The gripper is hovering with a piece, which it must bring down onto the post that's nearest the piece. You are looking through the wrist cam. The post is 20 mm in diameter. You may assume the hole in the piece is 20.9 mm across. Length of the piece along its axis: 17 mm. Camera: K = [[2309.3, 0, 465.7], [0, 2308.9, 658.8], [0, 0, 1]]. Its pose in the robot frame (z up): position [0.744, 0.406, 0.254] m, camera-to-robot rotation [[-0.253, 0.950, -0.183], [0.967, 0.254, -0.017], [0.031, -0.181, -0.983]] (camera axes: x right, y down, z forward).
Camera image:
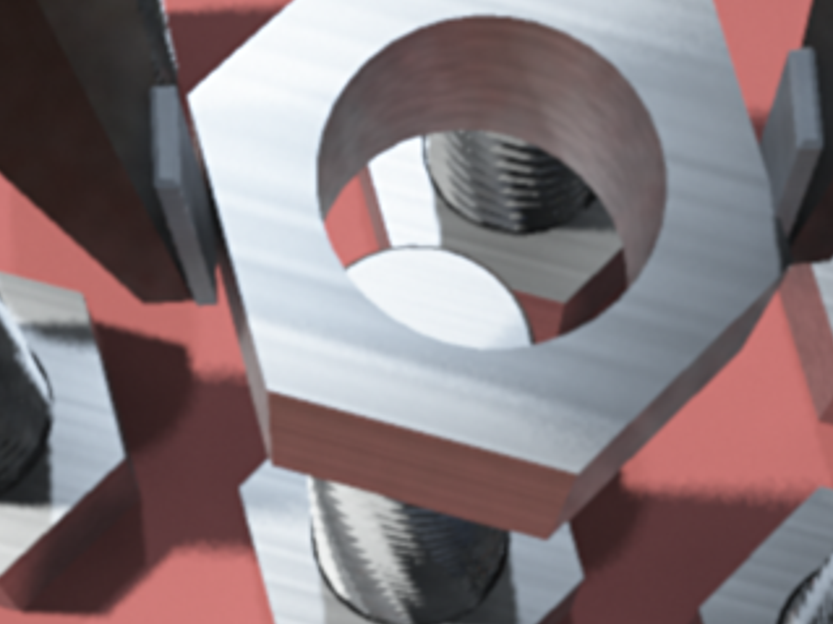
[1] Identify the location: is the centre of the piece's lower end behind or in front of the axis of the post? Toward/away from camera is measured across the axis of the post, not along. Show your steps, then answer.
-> Leading end at (471, 278), post at (416, 357)
Gap along the axis ≈ 29.6 mm
Pushed straight on, it lands at (459, 407)
Its miss has a component of 47.4 px toward the viewer
Scale that way ≈ 12.18 px/mm
Offset = 47.4 / 12.18 = 3.9 mm
So: in front
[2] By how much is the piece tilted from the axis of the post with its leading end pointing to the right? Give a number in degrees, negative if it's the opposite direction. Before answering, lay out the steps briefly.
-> Leading end at (471, 278)
10 mm back along its center line: (483, 222)
If it were straight, that would be at (476, 223)
The difference has a component of 6.2 px to the right
At about 16.15 px/mm, that's 6.2 / 16.15 = 0.4 mm
Its top leans asin(0.4 / 10) = 2° that way, so its leading end points to the left
So: -2
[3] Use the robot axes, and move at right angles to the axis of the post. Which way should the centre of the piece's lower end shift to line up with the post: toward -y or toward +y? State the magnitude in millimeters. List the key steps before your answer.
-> Move to the right ≈ -3.6 mm, along [-0.20, 0.98, 0.00]
Move away from the viewer ≈ 3.9 mm, along [-0.98, -0.20, 0.00]
y: -3.6 × 0.98 + 3.9 × -0.2 = -4.3 mm
So: -y, 4.3 mm
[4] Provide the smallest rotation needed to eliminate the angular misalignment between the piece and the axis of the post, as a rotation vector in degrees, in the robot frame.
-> [2, 1, 0]
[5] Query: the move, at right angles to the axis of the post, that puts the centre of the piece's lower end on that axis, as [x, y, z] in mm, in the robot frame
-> [-3.1, -4.3, 0.0]
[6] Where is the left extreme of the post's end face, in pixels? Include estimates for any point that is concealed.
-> (302, 349)
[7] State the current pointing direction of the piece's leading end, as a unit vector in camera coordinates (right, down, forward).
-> [-0.07, 0.18, 0.98]
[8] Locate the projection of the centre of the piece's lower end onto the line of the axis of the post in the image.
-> (421, 219)
